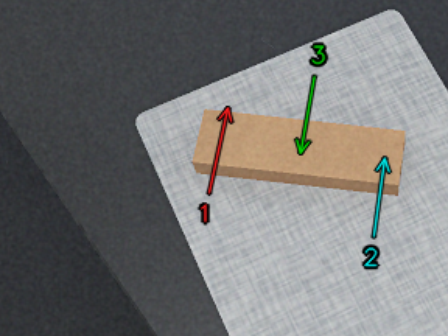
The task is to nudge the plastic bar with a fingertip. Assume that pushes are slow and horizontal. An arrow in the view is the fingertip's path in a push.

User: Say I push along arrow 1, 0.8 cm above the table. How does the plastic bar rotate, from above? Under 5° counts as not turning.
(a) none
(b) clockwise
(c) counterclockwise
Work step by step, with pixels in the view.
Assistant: The push goes from (209, 193) to (227, 108).
In the view, it goes mostly up.
The center of mass is at (300, 152).
The push's line passes left of the center of mass.
Pushing up, left of the center of mass, turns it clockwise.
Answer: b
